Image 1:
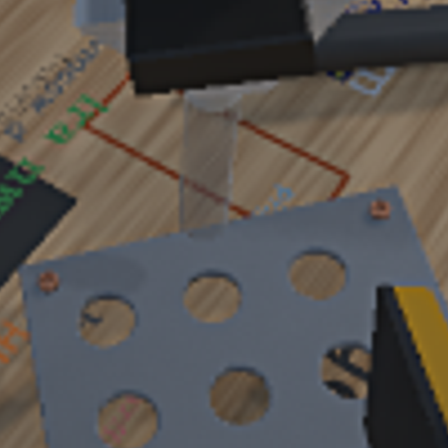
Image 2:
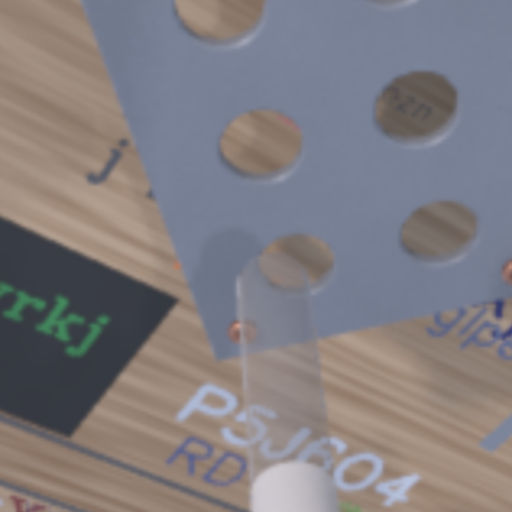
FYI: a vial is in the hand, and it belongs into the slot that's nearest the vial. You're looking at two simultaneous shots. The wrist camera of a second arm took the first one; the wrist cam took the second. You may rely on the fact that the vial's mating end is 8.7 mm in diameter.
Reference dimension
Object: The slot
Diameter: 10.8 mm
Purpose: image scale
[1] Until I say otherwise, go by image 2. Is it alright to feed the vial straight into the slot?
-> No. Swing the vial's rear end 5° away from the camera, pivoting on its tip. Move the vial 0.8 mm toward the camera. Then guide it straight in.
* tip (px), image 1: (202, 221)
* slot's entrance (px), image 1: (212, 296)
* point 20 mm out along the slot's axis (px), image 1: (208, 238)
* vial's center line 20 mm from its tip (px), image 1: (208, 153)
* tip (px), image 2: (272, 280)
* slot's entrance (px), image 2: (262, 147)
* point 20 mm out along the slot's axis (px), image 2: (271, 246)
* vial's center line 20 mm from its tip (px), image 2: (283, 388)
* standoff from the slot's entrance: 25.2 mm
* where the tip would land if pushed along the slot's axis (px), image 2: (260, 153)
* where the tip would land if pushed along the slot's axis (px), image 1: (207, 295)
